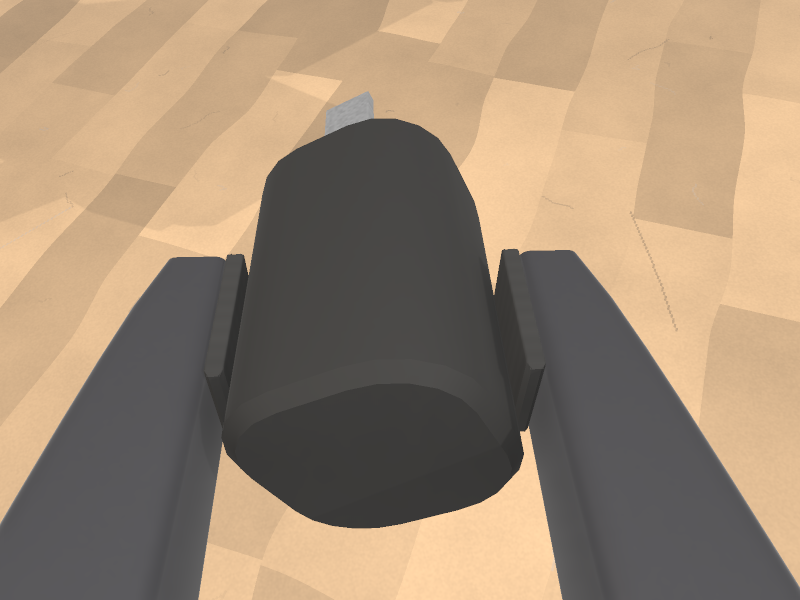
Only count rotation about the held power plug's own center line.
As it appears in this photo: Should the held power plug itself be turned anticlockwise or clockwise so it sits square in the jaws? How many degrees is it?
clockwise, 26°

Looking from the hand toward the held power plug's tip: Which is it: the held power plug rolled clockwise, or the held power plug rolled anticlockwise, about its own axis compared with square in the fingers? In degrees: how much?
anticlockwise, 26°

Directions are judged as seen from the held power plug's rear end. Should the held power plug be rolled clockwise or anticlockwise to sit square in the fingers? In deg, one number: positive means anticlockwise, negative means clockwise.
-26

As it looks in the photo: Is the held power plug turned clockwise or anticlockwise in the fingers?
anticlockwise
